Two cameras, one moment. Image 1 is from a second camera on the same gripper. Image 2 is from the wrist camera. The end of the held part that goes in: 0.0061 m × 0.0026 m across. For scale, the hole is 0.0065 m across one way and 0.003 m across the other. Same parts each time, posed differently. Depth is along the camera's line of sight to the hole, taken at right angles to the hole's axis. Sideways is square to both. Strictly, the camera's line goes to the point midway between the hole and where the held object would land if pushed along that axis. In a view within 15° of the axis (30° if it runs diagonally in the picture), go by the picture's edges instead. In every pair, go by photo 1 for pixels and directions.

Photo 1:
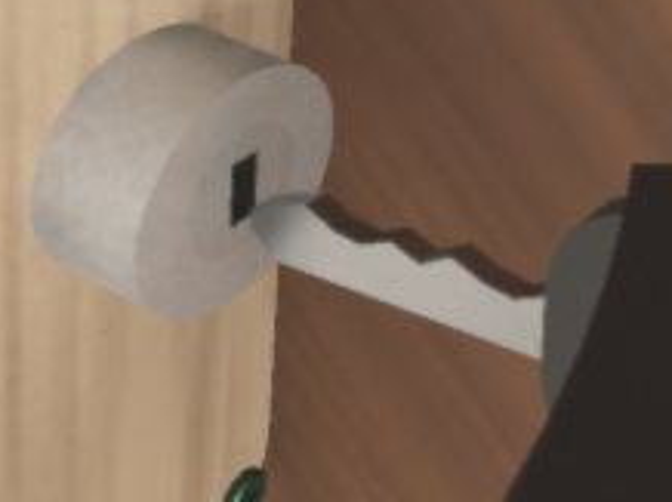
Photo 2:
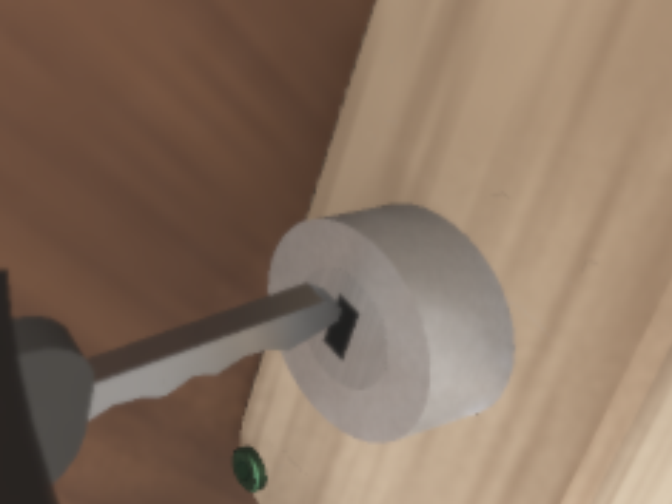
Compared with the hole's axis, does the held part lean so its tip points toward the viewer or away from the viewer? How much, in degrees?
5° away
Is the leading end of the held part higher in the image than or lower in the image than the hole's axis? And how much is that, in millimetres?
0.9 mm lower
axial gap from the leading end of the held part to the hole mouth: 1.3 mm

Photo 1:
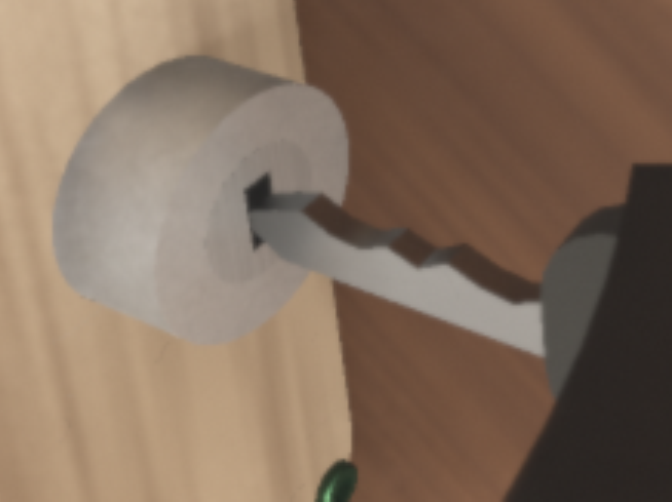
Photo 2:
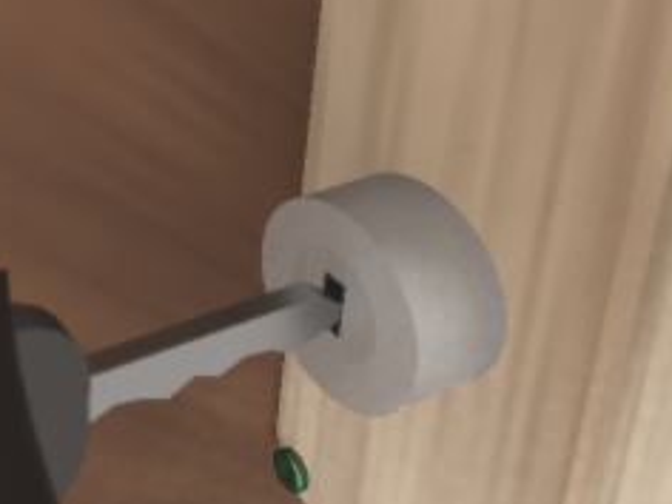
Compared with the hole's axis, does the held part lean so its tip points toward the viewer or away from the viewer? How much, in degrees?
0°
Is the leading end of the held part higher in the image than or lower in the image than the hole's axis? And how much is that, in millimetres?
0.0 mm
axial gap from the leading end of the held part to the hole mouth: 0.2 mm

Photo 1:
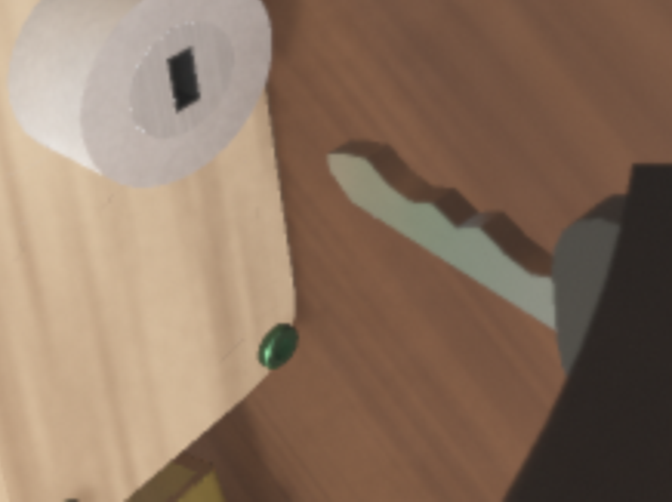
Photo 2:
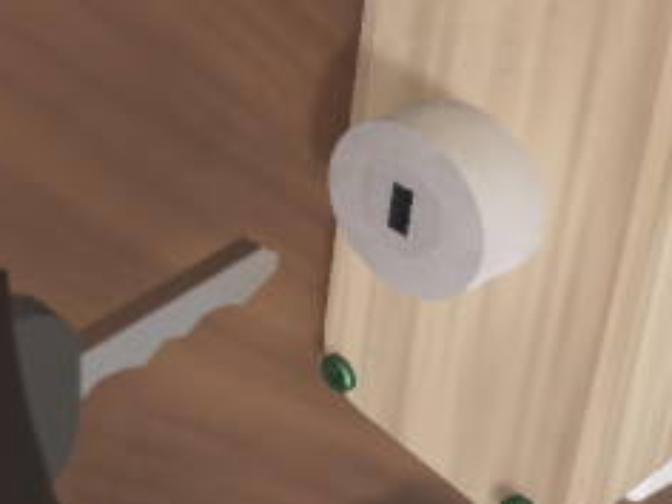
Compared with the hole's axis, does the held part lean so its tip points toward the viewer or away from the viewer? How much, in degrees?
6° away
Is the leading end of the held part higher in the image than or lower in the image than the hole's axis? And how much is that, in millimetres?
0.6 mm lower
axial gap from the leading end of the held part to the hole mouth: 22.3 mm

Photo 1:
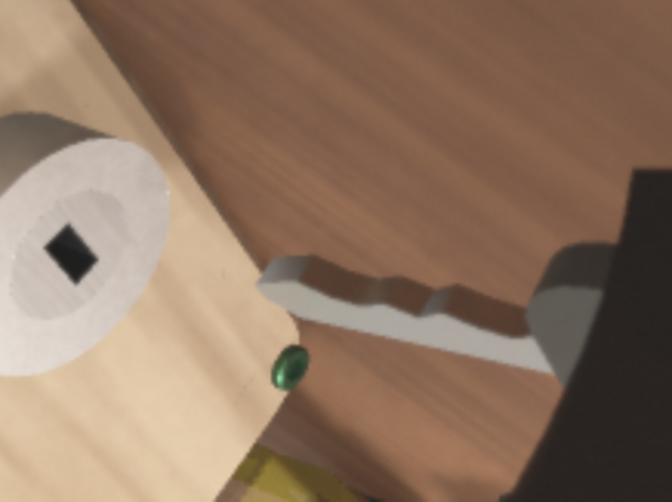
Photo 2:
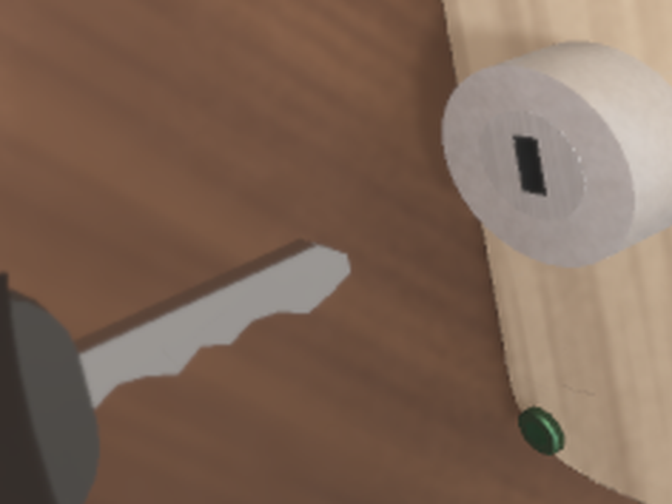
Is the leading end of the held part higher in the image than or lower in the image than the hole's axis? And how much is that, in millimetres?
4.3 mm higher
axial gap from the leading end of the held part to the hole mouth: 25.3 mm

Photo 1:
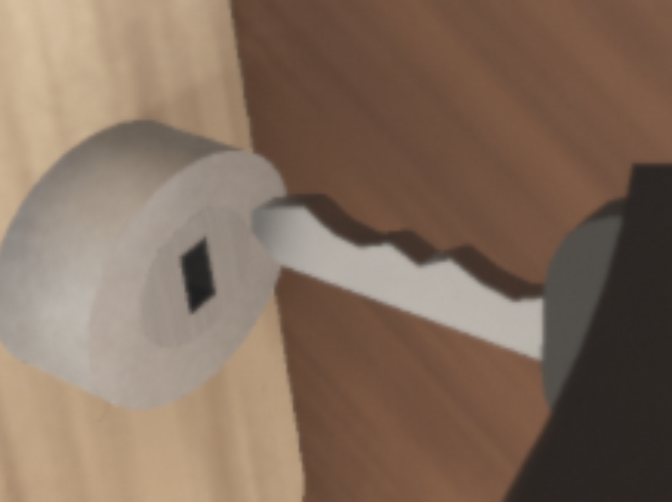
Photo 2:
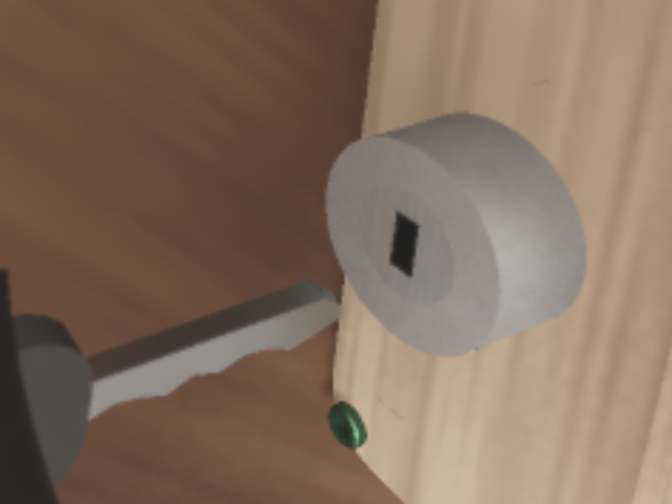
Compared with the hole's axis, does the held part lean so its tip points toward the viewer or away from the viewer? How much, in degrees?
0°
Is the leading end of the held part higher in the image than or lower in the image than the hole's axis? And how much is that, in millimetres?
6.3 mm higher
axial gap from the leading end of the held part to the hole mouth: 6.4 mm

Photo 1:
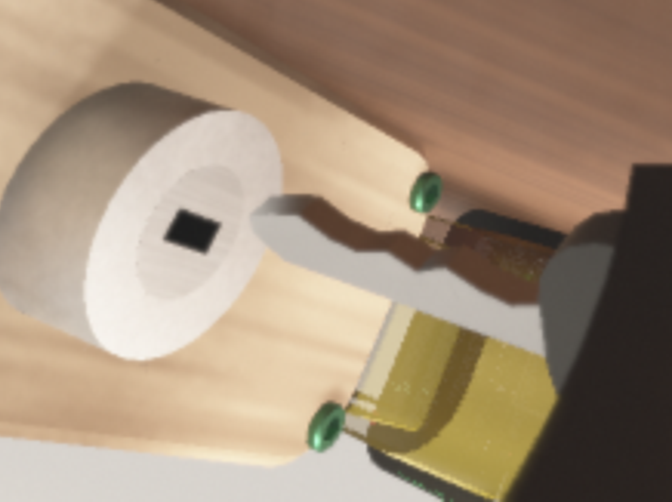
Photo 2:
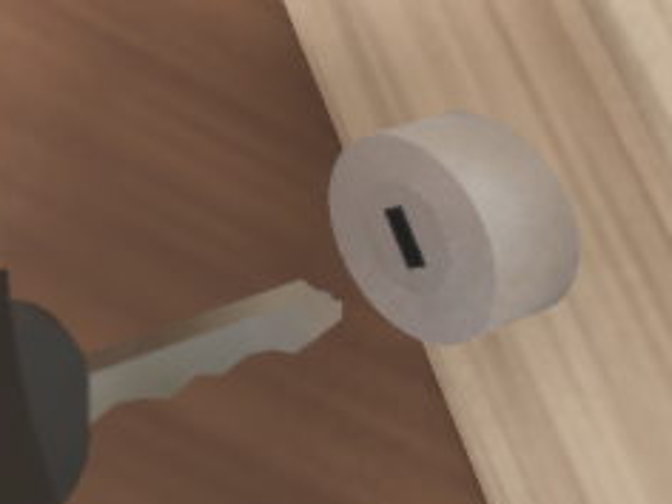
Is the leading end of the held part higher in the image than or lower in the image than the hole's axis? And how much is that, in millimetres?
3.2 mm higher
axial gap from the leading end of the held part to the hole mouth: 9.6 mm
